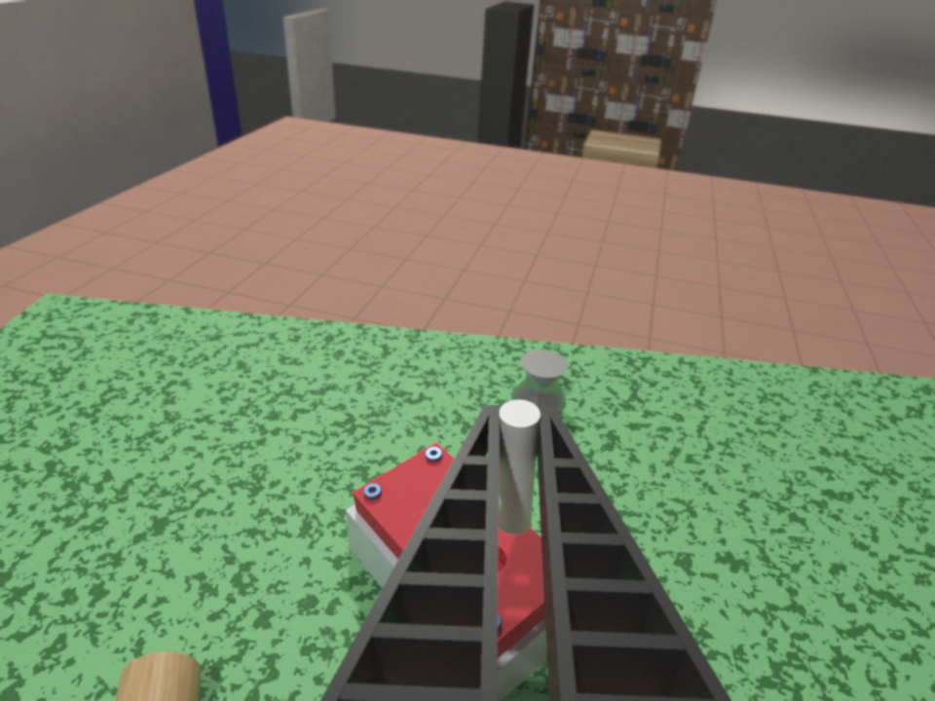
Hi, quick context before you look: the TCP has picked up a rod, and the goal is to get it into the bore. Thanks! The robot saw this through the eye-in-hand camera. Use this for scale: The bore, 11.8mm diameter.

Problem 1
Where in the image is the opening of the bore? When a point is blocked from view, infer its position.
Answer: (489, 558)
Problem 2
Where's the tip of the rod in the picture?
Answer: (513, 520)
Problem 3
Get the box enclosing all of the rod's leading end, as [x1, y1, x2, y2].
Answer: [496, 506, 531, 534]
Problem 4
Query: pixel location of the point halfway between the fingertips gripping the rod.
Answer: (518, 424)
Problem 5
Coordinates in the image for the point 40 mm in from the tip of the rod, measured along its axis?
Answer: (519, 418)
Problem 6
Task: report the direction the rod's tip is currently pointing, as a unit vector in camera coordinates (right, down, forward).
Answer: [0.01, 0.81, 0.59]
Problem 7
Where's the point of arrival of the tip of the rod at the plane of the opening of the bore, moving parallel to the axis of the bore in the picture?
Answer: (511, 581)
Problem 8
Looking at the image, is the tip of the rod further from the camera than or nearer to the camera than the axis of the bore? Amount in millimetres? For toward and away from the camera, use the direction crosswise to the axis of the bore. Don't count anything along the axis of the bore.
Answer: nearer, 7.9 mm
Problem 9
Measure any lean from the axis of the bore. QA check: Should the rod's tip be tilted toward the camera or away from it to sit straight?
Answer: The tip should be tilted 1.6° away from the camera.
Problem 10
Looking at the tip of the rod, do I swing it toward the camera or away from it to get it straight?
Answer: Away
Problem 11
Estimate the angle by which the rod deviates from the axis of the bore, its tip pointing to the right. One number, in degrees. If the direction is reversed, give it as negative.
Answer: -0.7
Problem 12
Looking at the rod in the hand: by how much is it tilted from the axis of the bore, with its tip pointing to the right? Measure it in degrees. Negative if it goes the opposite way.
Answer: -0.7
